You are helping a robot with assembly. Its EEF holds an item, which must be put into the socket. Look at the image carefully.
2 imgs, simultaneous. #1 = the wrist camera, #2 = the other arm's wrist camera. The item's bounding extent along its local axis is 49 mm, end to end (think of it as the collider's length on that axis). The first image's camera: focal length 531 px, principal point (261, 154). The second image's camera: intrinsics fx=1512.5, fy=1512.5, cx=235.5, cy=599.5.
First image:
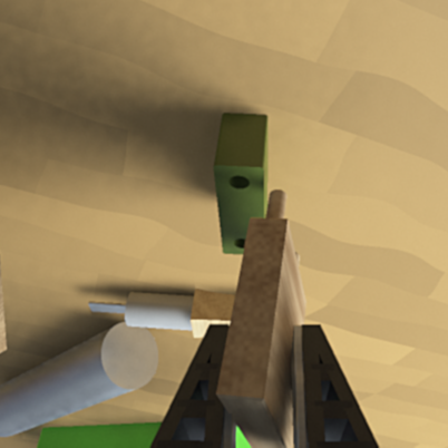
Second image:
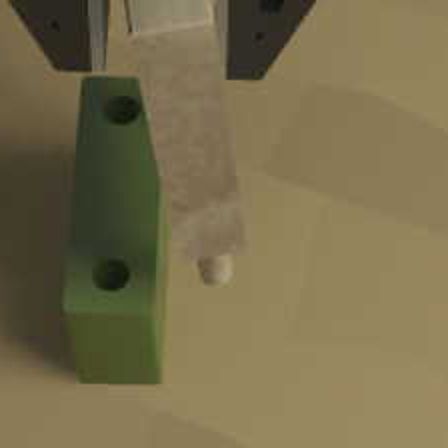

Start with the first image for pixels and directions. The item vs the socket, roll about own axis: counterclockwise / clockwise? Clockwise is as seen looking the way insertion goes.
Counterclockwise
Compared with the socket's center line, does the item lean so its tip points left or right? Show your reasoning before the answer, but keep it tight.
Tip at (286, 225)
30 mm back along its center line: (270, 338)
If it were straight, that would be at (281, 339)
The difference has a component of 10.5 px left
At about 4.57 px/mm, that's 10.5 / 4.57 = 2.3 mm
Its tail end leans asin(2.3 / 30) = 4° that way, so its tip points right
Final answer: Right
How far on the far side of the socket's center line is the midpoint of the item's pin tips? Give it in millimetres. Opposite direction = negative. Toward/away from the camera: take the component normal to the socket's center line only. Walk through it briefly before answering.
The first image: tip at (286, 225), socket at (241, 215)
The second image: tip at (202, 191), socket at (116, 190)
Let g be the gap along the axis, d the offset away from the first image's camera, and s the offset to the right in the first image
s ≈ 11.7 mm
In the first image it looks 1.4 mm out along the axis: 0.82 g + 0.57 d - 0.03 s = 1.4
In the second image it looks -1.5 mm out along the axis: 0.62 g - 0.77 d - 0.17 s = -1.5
Solving: g = 1.7 mm, d = 0.7 mm
Final answer: 0.7
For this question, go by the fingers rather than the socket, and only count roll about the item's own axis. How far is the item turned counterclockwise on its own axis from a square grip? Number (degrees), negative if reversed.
9
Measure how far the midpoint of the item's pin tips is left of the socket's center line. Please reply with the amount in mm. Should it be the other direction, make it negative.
-11.7
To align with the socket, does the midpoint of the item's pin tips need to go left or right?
Left
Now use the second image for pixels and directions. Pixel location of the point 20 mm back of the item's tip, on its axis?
(183, 85)
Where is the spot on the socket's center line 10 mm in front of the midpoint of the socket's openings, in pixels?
(109, 140)
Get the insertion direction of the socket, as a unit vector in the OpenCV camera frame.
[0.02, 0.39, 0.92]
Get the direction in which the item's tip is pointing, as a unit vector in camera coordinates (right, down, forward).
[0.09, 0.39, 0.92]
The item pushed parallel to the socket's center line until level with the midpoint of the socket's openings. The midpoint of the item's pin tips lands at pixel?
(203, 199)
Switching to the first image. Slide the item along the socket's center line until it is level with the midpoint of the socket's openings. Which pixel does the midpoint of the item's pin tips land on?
(286, 220)
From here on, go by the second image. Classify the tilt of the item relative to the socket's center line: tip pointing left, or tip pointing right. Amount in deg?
4° right
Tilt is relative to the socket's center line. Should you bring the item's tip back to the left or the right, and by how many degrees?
The left, 4°
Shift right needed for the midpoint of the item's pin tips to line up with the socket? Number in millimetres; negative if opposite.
-11.4
